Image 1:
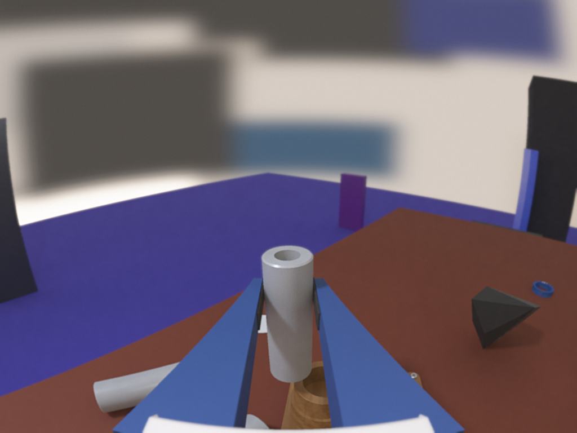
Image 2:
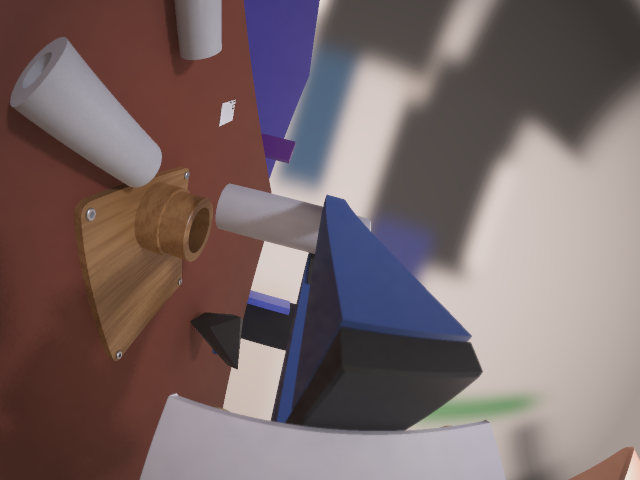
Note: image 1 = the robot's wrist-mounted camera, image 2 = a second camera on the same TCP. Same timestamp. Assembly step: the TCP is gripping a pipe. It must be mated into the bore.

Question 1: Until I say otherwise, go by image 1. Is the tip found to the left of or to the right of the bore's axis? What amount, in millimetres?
21 mm left

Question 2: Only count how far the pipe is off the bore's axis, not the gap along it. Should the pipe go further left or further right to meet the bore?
right

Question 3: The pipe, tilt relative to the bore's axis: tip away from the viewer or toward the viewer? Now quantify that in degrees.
0°

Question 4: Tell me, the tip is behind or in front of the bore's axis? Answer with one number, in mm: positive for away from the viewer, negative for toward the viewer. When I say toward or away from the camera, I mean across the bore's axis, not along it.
-4

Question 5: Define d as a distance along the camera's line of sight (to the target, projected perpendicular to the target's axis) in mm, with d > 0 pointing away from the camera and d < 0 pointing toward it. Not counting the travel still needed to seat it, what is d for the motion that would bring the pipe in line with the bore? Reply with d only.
4
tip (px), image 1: (290, 367)
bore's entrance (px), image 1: (324, 381)
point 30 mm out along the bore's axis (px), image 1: (328, 347)
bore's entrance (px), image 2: (199, 230)
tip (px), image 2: (225, 206)
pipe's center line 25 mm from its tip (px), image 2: (269, 217)
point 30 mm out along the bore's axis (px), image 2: (246, 244)
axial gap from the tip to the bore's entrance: 16 mm
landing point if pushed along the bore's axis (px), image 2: (199, 199)
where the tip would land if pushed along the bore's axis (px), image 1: (290, 384)
